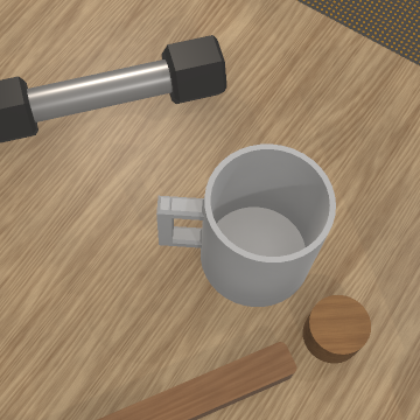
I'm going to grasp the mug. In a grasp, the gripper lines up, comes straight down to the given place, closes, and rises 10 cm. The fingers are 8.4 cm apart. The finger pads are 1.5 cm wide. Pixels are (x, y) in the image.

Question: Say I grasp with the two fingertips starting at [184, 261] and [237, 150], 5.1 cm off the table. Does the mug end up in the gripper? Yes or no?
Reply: Yes
